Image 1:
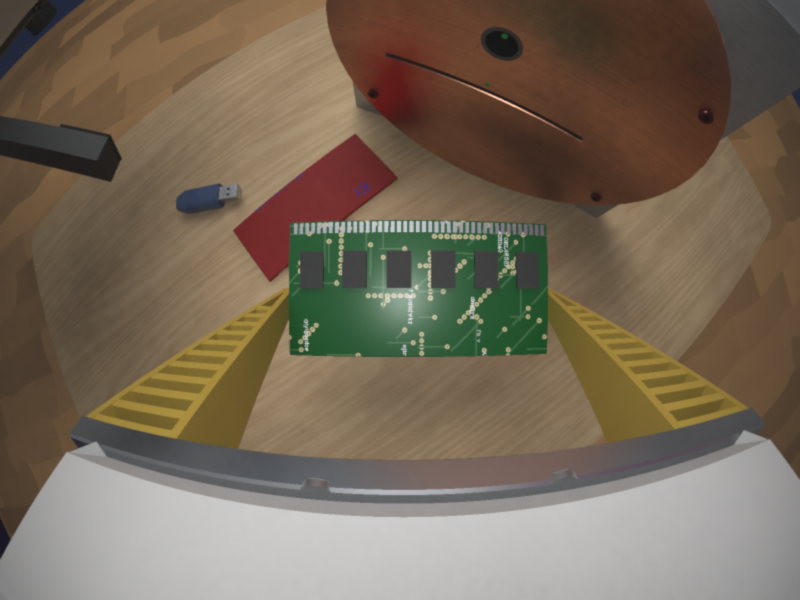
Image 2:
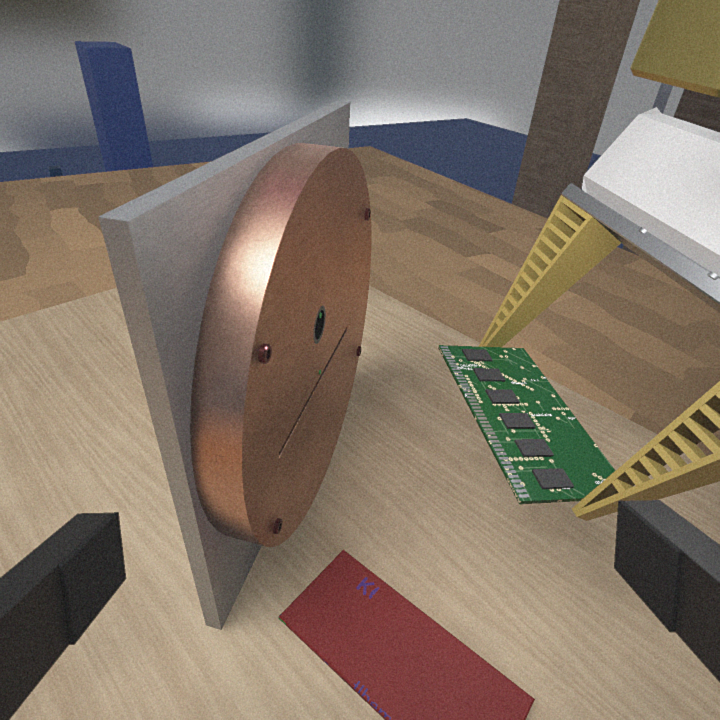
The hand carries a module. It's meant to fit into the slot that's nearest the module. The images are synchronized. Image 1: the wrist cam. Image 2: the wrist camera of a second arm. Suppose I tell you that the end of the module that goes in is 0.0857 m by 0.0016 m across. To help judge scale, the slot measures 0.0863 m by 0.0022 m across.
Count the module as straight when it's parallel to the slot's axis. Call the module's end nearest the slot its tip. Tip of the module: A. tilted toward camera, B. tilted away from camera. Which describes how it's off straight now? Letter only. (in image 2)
A

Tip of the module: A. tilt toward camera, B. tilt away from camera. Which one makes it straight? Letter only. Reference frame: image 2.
B

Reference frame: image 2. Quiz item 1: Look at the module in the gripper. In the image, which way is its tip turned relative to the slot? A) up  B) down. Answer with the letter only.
B
